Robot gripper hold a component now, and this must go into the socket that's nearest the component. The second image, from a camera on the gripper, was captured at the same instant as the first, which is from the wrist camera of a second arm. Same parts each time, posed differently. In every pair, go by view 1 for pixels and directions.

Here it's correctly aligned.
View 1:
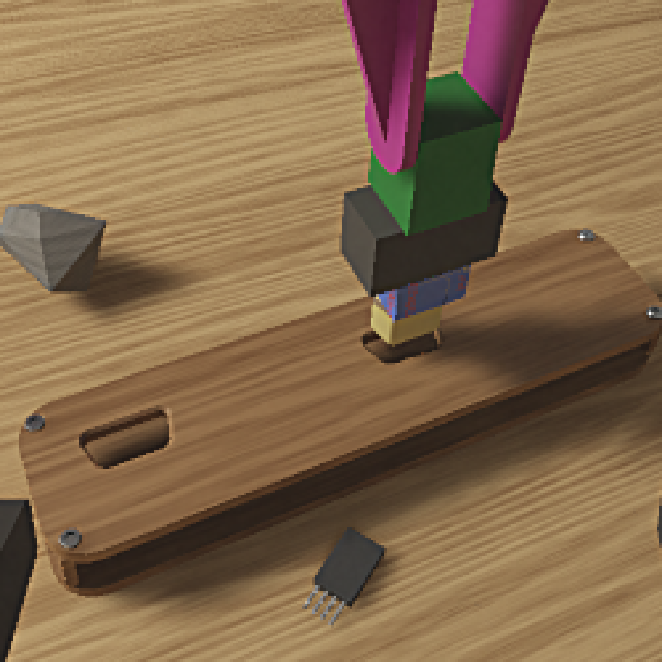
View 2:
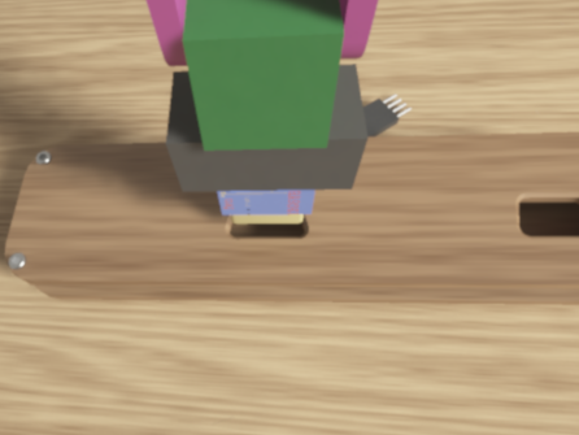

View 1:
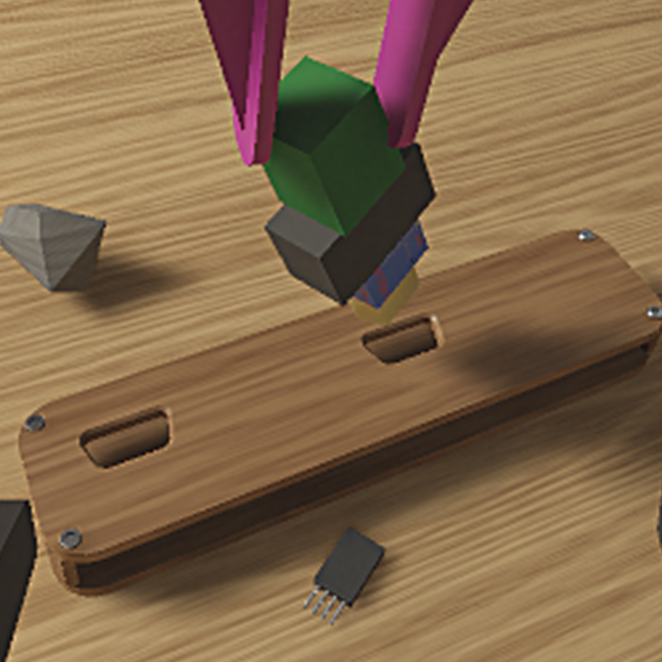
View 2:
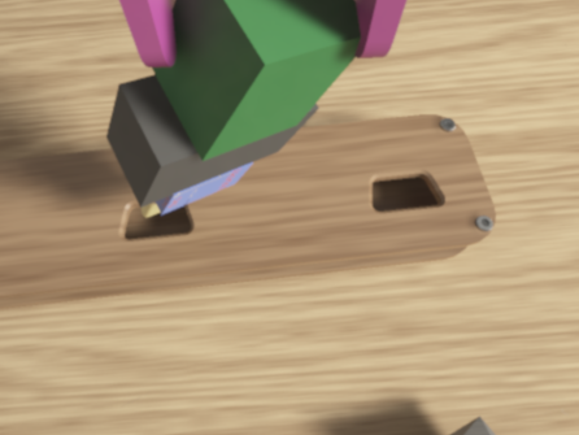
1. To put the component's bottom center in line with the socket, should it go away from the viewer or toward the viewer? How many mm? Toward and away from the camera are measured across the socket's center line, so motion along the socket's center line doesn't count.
4 mm away
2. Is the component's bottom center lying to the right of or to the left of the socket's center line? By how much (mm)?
5 mm left
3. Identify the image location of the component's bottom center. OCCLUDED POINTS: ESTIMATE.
(391, 298)
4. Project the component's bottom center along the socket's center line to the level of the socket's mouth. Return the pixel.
(385, 347)
